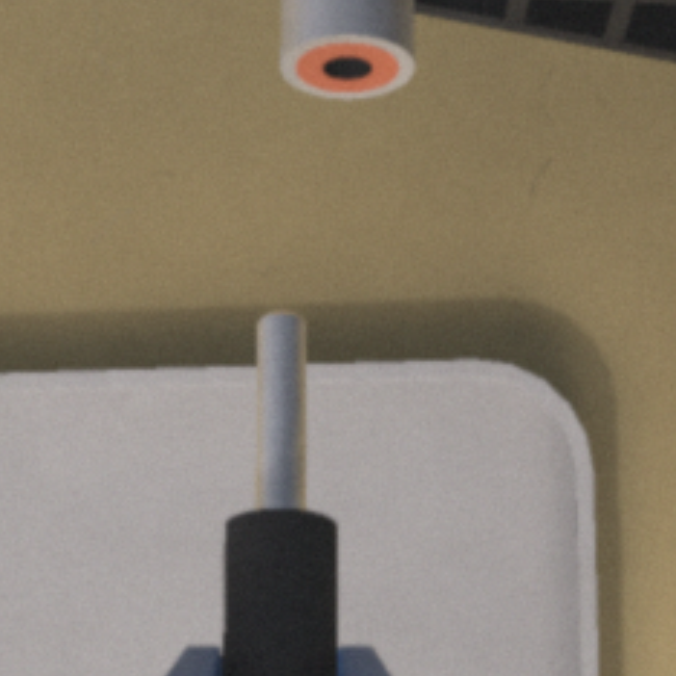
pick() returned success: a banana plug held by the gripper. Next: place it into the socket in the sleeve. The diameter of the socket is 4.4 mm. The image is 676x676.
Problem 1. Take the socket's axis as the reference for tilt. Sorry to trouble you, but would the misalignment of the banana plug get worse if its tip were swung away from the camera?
Yes

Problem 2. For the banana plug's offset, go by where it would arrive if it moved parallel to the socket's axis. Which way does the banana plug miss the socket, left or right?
left

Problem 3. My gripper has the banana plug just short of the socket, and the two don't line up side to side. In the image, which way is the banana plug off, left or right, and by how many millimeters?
Left, 5.3 mm

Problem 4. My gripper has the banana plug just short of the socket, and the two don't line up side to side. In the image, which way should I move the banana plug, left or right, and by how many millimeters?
Right, 5.3 mm
